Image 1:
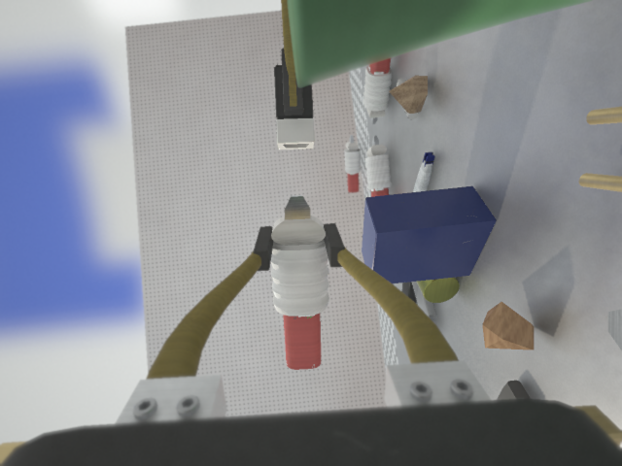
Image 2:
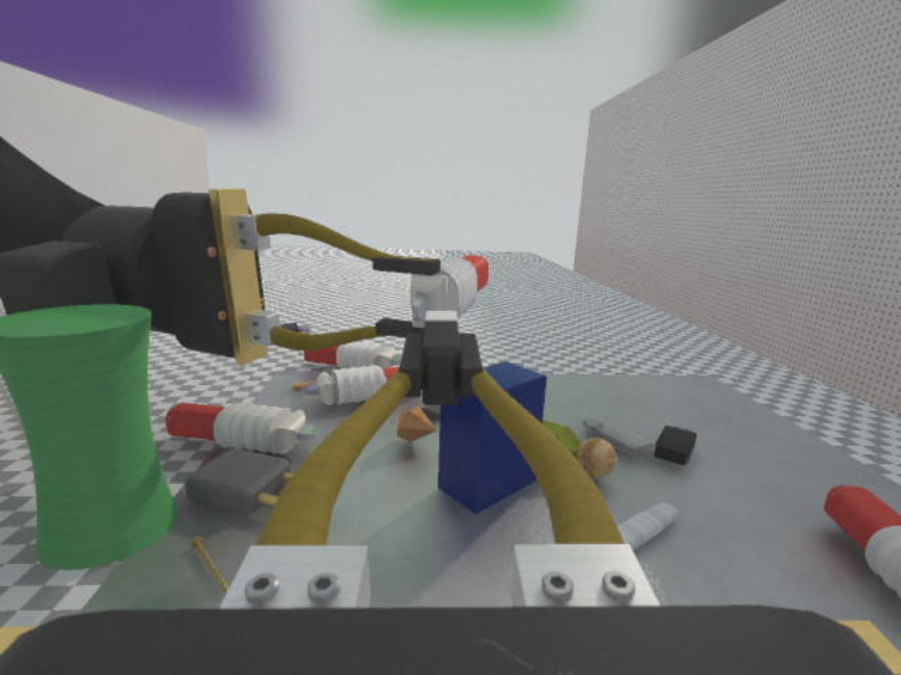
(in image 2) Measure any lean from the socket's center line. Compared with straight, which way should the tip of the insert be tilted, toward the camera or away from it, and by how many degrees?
Toward the camera, 2°
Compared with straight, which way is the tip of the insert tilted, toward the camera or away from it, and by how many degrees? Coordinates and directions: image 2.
Away from the camera, 2°
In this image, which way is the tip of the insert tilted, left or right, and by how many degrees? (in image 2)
Left, 20 degrees
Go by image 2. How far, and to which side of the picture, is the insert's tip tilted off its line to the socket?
20° to the left
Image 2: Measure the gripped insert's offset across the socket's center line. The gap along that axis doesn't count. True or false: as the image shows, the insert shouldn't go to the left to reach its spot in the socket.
True
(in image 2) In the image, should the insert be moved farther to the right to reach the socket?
Yes
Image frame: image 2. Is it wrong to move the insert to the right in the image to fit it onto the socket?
No
